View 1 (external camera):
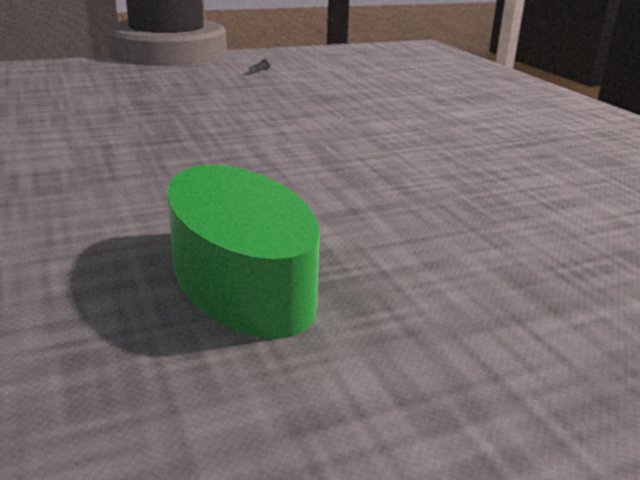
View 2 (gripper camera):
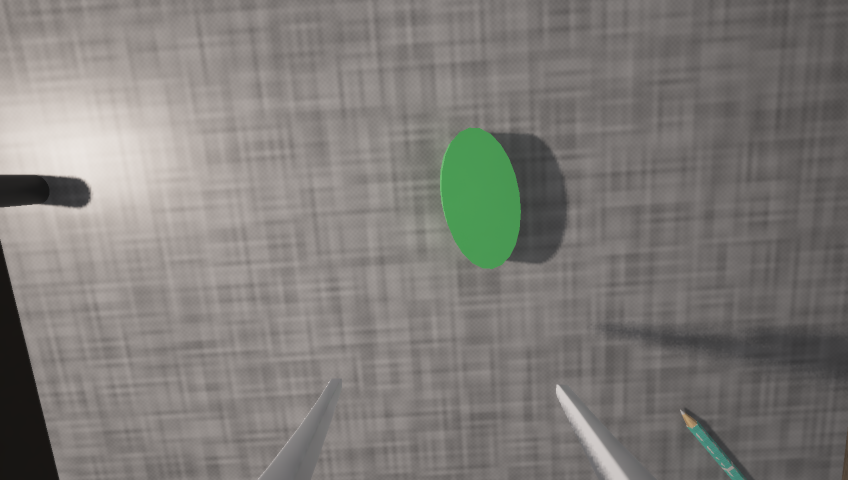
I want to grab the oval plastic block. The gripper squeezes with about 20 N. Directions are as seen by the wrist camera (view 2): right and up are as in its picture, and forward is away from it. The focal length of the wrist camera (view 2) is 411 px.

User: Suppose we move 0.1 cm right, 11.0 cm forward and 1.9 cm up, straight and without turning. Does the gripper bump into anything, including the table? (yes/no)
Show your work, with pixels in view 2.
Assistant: Path of the gripper's tip: (449, 385) to (439, 292)
Height above the table: 10.4 cm to -0.7 cm
After 10.4 cm, a finger hits the table at (502, 295).
Answer: yes
